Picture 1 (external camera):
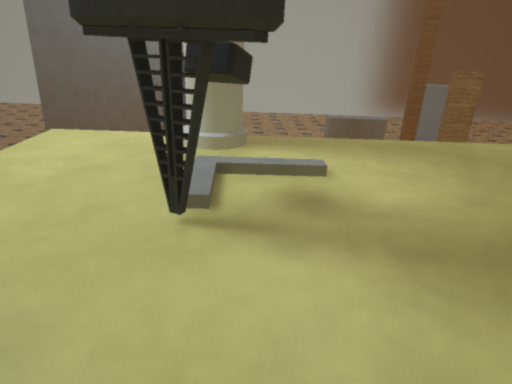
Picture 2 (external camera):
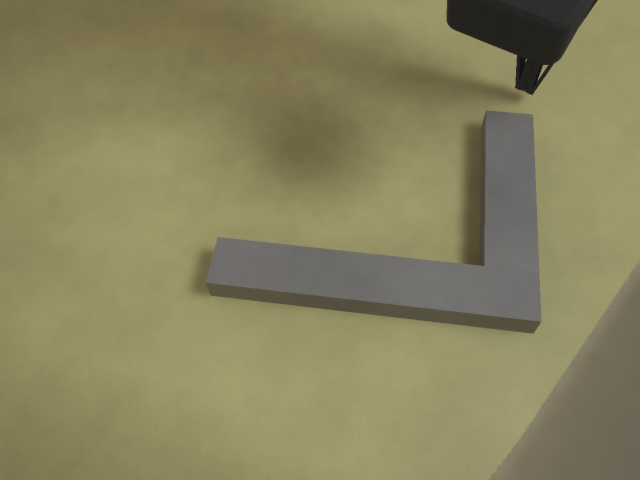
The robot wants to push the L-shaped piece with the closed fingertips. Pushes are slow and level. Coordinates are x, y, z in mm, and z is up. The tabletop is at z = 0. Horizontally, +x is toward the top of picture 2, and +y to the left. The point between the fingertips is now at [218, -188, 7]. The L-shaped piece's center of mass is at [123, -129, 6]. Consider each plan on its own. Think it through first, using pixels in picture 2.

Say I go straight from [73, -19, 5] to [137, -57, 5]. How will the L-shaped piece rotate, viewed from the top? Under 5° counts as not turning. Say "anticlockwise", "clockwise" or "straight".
Center of mass: [427, 246]
Path: [168, 357] to [268, 224]
Looking along the push, its line passes 69 mm left of the center of mass.
Pushing on the left turns it clockwise.
Answer: clockwise

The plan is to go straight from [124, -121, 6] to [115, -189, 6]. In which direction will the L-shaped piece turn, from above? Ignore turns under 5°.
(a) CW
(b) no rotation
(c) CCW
Center of mass: [427, 246]
Path: [410, 245] to [567, 262]
The line of the push goes through the center of mass.
That leaves almost no lever to turn it.
Answer: b

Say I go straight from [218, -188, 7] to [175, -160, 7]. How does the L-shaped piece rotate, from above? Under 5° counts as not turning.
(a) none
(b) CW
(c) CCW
Center of mass: [427, 246]
Path: [526, 87] to [482, 153]
Looking along the push, its line passes 2 mm right of the center of mass.
That leaves almost no lever to turn it.
Answer: a

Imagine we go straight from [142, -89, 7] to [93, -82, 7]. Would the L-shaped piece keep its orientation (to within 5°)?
Center of mass: [427, 246]
Path: [336, 211] to [321, 308]
Looking along the push, its line passes 42 mm right of the center of mass.
Pushing on the right turns it counterclockwise.
Answer: No.

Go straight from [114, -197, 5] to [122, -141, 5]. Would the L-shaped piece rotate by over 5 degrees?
Center of mass: [427, 246]
Path: [585, 264] to [455, 250]
The line of the push goes through the center of mass.
That leaves almost no lever to turn it.
Answer: No
